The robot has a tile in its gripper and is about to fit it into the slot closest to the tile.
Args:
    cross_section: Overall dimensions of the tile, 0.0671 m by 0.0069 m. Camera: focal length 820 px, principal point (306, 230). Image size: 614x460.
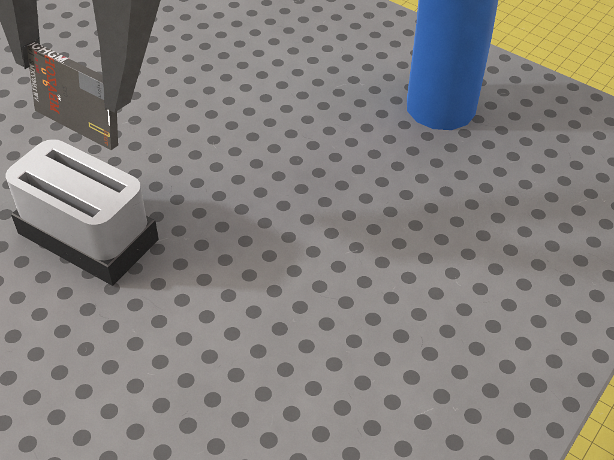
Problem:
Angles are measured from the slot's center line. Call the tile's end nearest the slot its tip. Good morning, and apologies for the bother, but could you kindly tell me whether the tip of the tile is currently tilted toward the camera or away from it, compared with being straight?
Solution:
Toward

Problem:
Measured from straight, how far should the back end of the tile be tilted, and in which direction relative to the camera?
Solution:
4°, toward the camera

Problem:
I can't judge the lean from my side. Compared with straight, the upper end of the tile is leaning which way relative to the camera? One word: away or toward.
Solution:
away

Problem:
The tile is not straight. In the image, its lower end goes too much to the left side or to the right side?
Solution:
left

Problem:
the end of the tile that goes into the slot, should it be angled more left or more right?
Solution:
right

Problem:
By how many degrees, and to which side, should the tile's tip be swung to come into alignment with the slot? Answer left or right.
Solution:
7 degrees, right
